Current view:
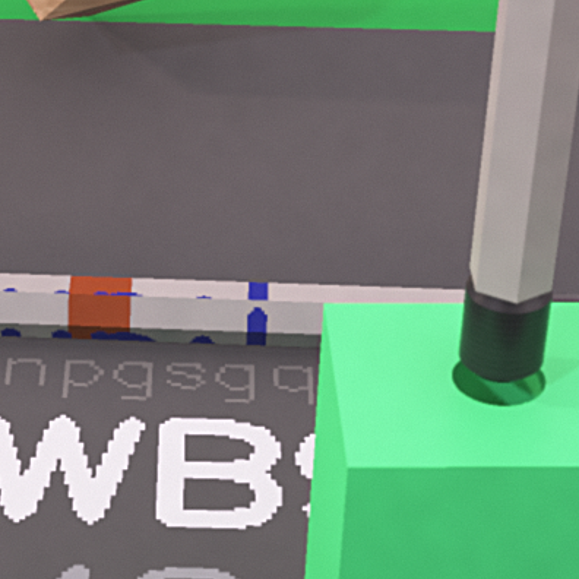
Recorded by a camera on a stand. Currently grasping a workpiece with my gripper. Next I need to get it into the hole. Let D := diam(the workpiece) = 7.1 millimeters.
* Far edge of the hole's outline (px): (502, 351)

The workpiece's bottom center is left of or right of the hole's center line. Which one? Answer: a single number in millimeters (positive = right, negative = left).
0.0

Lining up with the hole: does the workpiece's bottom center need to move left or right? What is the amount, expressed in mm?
0.0 mm
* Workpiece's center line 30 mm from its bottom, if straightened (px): (539, 42)
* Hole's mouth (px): (498, 378)
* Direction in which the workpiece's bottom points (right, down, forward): [-0.01, 0.79, 0.61]
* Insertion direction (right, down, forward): [-0.02, 0.79, 0.61]

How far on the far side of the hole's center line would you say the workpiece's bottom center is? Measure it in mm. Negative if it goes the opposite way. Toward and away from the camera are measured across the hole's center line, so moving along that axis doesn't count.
0.1

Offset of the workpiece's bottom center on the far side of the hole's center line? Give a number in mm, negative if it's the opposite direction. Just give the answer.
0.1
